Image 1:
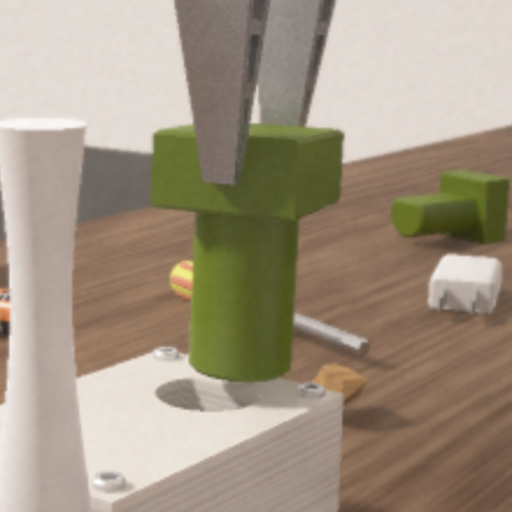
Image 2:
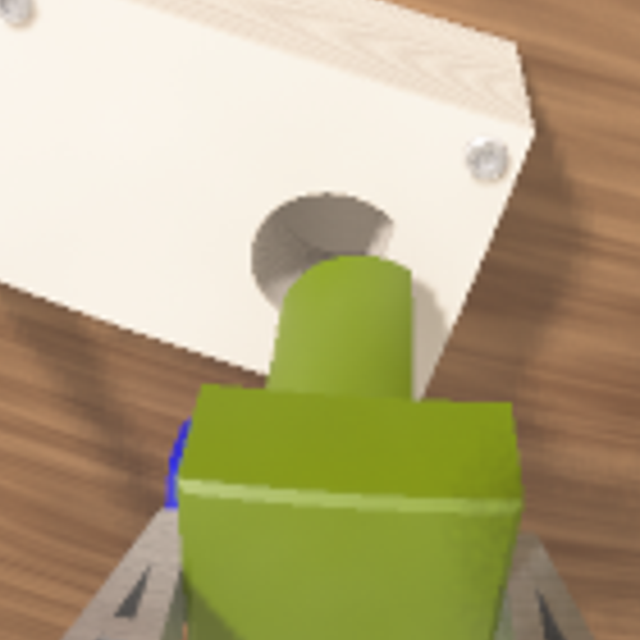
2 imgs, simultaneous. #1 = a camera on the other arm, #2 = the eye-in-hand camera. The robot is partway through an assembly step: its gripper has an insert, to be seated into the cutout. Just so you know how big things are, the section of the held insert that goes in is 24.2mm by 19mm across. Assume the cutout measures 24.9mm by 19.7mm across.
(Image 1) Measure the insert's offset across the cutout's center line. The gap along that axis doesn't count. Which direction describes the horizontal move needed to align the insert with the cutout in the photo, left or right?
Left
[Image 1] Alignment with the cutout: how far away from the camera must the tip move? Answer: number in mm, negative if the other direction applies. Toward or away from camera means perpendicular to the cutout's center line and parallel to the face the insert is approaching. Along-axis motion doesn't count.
-2.8
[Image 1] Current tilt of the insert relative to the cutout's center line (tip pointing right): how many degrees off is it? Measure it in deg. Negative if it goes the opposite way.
-1.2
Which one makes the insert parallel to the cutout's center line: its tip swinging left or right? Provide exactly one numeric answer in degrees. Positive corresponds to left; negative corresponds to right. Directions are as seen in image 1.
-1.2
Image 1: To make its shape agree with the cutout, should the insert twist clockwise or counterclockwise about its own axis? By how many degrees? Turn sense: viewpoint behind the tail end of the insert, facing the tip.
14.3° clockwise
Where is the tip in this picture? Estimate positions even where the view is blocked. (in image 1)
[239, 368]
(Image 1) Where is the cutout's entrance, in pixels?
[207, 393]
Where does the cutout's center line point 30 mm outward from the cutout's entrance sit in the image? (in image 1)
[210, 270]
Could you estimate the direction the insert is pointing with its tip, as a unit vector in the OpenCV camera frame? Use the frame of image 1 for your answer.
[-0.03, 0.98, 0.18]
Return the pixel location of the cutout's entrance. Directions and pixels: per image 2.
[330, 264]
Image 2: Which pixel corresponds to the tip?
[361, 319]
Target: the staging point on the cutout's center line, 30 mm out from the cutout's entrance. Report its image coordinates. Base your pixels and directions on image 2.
[308, 381]
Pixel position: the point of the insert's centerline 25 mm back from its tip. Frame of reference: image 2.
[354, 424]
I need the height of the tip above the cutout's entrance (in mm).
5.5
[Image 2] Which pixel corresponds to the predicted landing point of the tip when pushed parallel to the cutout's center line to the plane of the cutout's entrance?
[363, 299]
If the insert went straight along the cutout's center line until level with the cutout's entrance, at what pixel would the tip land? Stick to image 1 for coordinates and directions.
[238, 391]
